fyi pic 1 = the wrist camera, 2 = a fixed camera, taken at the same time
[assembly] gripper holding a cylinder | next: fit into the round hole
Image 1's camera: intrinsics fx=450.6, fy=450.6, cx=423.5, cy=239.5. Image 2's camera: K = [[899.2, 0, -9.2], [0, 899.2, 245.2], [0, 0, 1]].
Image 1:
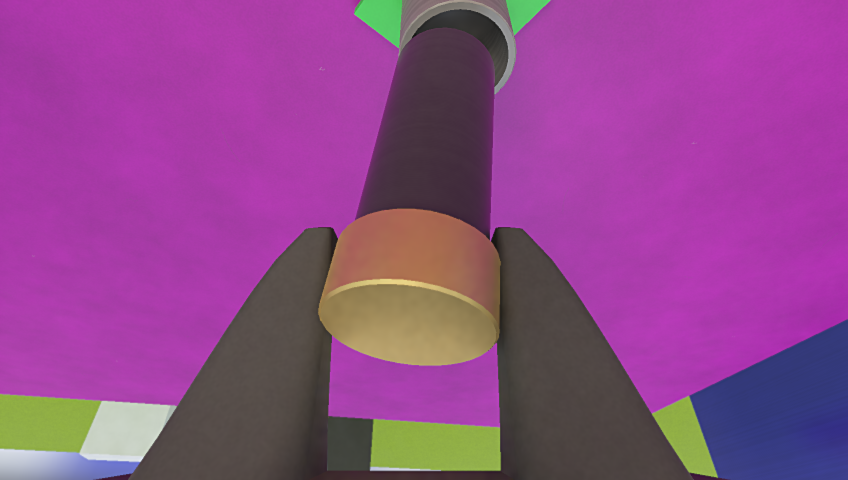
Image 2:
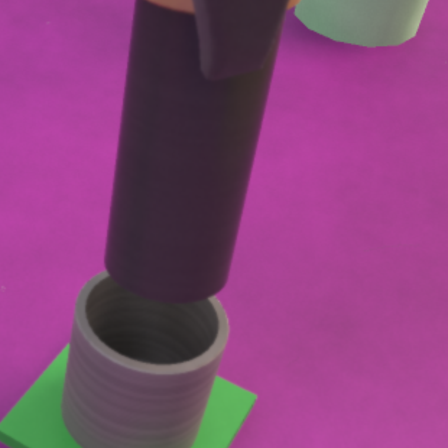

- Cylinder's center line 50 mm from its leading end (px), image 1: [424, 215]
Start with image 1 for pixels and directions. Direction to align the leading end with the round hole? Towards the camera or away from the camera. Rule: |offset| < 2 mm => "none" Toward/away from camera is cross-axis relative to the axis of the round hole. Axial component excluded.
Away
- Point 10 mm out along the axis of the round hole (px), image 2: [159, 281]
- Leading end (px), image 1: [445, 76]
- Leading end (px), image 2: [165, 265]
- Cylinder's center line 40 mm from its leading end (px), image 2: [194, 96]
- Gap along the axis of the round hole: 11.2 mm
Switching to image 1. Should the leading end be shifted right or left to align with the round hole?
Right
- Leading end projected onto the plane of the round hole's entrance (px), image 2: [157, 301]
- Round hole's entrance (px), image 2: [151, 314]
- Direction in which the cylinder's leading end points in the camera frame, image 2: [-0.03, 0.82, 0.57]
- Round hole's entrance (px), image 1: [457, 60]
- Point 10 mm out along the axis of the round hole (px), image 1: [458, 80]
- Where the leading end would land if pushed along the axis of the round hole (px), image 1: [444, 53]
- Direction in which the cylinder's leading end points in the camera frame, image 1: [0.11, -0.79, 0.60]
